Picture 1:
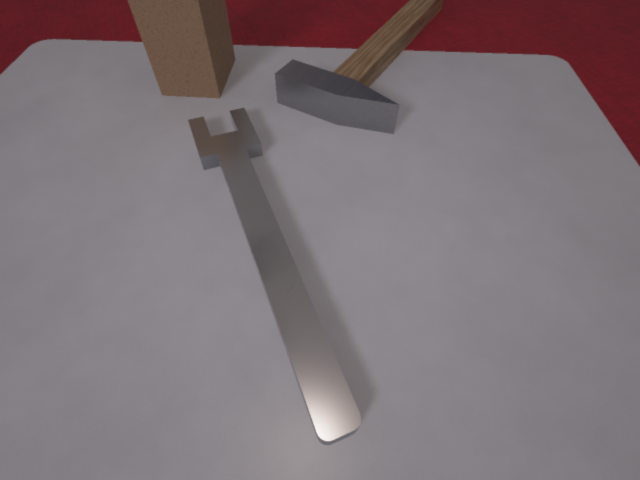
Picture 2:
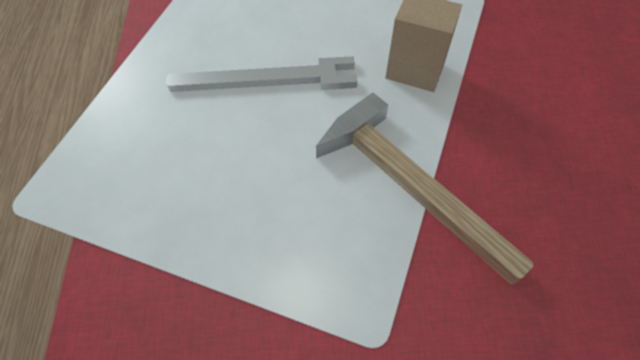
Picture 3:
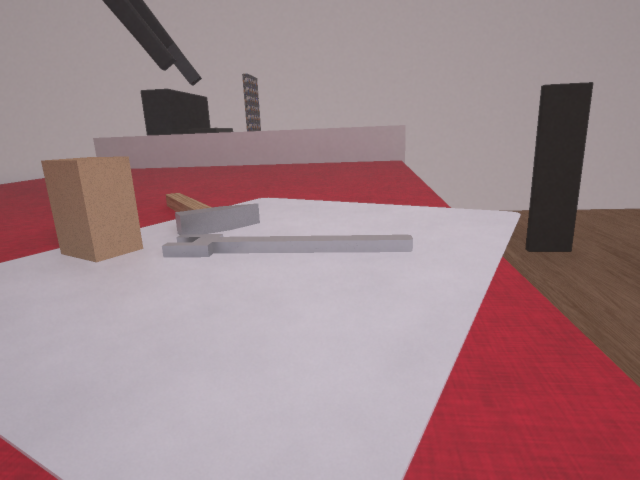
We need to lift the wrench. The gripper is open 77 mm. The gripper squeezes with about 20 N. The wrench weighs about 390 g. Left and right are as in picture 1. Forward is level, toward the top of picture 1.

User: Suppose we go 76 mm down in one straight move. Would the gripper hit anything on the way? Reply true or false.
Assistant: false
